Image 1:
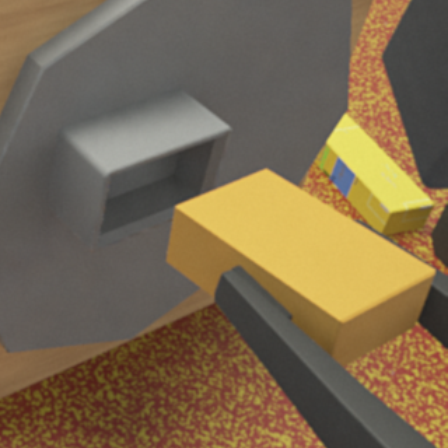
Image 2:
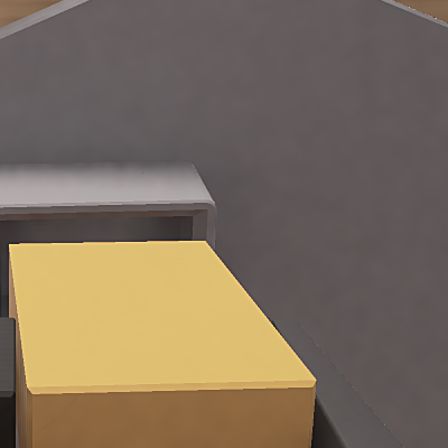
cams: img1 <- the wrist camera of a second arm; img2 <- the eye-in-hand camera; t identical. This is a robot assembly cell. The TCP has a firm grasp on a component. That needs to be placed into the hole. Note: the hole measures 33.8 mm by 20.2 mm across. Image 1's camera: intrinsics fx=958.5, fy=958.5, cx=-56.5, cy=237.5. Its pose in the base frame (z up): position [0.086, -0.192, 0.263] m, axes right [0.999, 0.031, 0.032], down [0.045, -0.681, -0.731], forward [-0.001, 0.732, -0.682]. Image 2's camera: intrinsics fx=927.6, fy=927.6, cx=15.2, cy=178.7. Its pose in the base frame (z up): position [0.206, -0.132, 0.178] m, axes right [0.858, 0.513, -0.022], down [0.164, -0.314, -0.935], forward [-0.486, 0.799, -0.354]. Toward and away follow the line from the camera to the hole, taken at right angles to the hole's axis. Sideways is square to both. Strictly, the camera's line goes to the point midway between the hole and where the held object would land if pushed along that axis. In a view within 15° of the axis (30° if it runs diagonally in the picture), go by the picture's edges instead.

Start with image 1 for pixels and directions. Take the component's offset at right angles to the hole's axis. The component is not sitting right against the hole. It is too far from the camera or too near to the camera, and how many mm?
Too near to the camera, by 5 mm.
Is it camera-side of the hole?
Yes.
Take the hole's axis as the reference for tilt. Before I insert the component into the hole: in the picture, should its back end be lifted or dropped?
Dropped
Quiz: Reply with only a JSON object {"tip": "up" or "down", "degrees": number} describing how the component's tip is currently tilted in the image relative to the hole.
{"tip": "down", "degrees": 6.3}
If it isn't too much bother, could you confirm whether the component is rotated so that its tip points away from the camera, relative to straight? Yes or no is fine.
Yes
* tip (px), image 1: (215, 213)
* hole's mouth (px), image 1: (162, 191)
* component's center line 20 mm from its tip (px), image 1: (278, 256)
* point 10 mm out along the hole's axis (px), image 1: (187, 213)
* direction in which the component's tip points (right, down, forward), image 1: [-0.53, -0.50, 0.68]
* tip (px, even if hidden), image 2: (105, 291)
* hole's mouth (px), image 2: (95, 276)
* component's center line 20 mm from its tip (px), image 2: (127, 345)
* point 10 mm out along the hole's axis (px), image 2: (101, 303)
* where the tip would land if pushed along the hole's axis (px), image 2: (95, 241)
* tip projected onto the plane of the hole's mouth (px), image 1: (166, 171)
